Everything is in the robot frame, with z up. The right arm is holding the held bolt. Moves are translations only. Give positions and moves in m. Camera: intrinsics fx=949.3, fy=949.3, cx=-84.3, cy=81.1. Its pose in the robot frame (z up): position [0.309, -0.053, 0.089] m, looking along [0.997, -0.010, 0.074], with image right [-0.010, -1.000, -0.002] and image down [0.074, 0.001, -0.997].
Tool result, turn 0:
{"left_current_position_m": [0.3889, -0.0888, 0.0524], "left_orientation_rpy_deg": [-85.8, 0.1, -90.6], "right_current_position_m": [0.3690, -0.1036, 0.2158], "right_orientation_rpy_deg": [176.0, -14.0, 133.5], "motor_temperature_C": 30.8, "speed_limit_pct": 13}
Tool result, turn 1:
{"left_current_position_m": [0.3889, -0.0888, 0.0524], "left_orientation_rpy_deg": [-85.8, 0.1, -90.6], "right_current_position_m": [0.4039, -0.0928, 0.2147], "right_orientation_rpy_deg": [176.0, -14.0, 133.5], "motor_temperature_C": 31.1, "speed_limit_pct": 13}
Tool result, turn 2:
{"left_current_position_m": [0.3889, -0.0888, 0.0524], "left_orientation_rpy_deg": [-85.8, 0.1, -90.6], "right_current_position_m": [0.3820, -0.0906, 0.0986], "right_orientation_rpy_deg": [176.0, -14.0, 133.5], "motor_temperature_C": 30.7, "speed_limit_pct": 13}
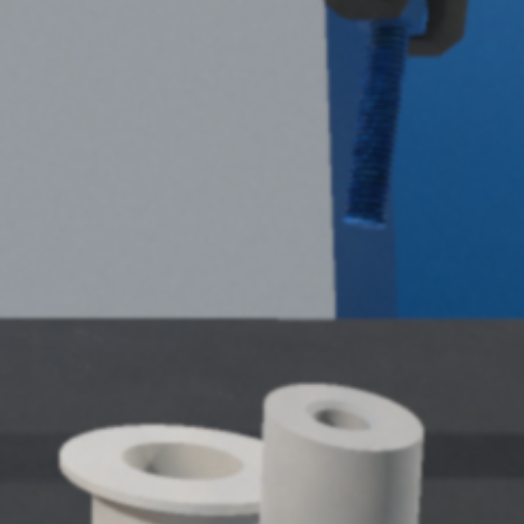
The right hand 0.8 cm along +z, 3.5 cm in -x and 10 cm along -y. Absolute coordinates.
[0.3470, -0.1906, 0.1066]

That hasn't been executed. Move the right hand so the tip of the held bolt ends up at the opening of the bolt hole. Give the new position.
[0.3901, -0.0921, 0.0826]
